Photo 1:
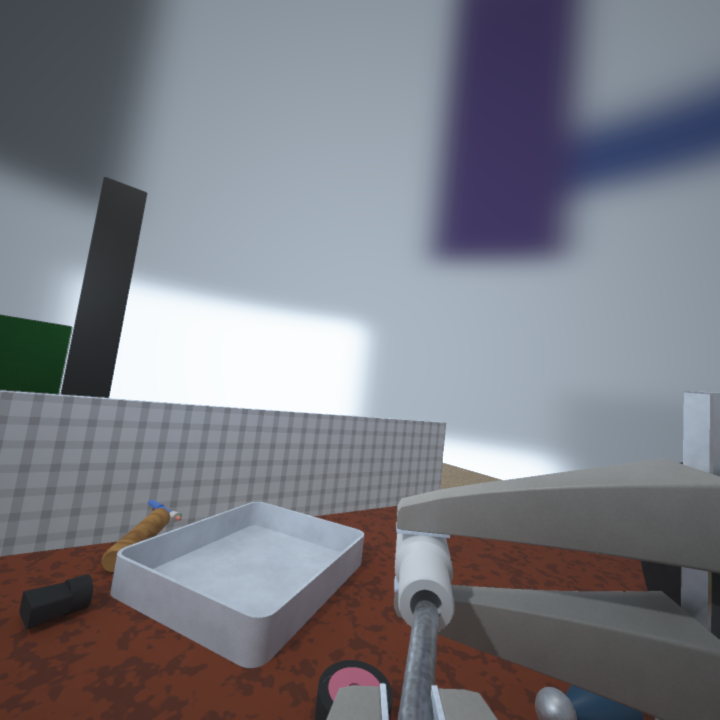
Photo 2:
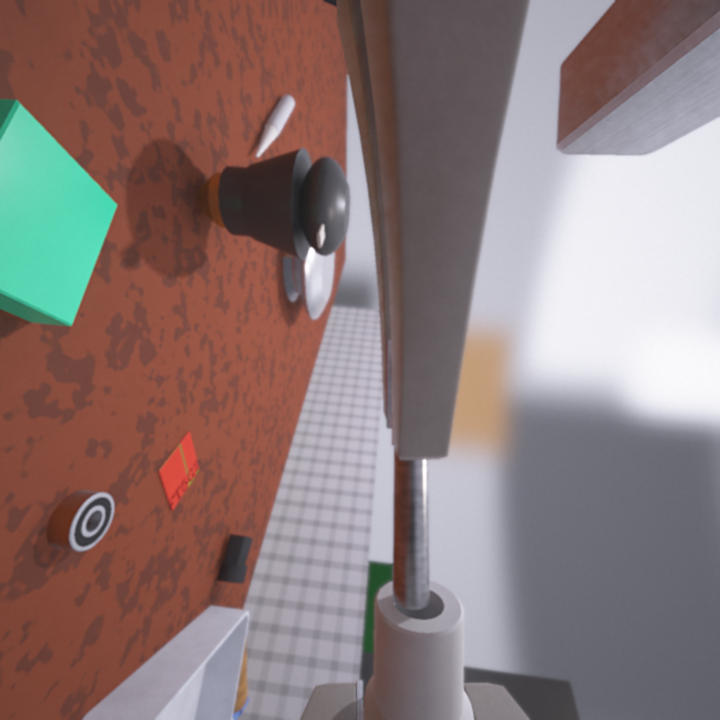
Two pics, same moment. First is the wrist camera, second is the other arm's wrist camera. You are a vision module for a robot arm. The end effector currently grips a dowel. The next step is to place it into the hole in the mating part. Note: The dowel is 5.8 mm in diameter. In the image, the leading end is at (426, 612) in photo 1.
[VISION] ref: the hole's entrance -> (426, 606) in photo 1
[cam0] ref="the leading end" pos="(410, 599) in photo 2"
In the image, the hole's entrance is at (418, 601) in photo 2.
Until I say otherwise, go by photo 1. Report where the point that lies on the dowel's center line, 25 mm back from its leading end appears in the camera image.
(417, 705)
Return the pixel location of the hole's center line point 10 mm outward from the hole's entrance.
(428, 636)
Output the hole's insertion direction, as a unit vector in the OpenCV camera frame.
[0.14, 0.03, 0.99]
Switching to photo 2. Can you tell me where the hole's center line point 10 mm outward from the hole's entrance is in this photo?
(419, 537)
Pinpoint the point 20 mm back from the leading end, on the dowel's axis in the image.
(411, 467)
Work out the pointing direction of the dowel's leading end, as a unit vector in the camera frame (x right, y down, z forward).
[-0.02, 0.99, -0.15]
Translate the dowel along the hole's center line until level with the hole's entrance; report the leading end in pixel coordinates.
(410, 602)
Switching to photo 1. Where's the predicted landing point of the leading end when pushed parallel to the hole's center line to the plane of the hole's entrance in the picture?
(426, 611)
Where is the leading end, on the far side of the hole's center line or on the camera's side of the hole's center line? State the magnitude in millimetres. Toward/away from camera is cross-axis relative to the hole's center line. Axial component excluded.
Far side, 1.2 mm
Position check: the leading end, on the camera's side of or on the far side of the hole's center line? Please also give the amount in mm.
Far side, 1.2 mm
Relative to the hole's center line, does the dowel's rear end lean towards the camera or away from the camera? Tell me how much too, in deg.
Towards, 1°
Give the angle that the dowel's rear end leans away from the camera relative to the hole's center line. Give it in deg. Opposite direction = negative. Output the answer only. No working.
-1
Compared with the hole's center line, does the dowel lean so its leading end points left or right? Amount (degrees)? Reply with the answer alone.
Right, 6°
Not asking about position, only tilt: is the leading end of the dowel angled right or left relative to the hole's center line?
Right
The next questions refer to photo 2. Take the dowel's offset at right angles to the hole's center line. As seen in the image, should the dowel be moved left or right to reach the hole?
Right
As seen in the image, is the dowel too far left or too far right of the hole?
Too far left
